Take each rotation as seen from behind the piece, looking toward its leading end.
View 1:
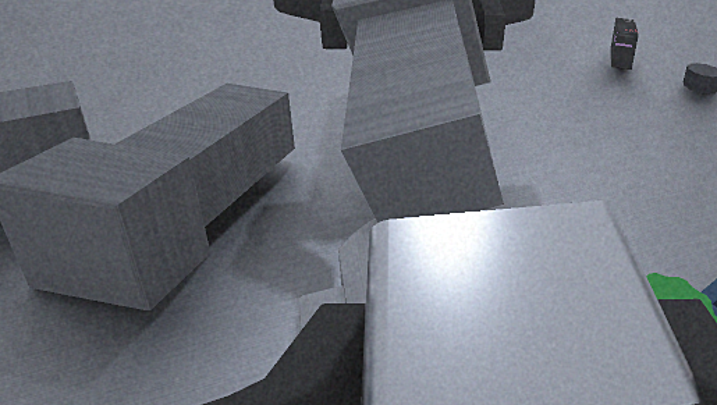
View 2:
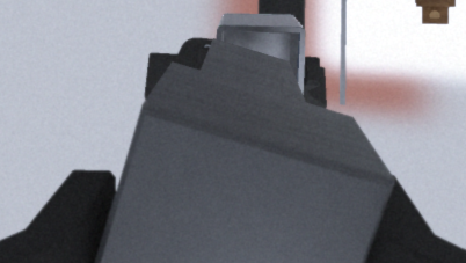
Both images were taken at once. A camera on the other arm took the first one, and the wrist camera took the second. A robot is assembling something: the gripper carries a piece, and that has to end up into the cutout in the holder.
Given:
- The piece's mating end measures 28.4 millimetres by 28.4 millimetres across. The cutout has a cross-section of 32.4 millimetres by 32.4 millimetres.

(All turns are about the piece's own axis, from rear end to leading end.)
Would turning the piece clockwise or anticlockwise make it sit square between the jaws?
Anticlockwise
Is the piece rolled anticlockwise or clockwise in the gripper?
Clockwise
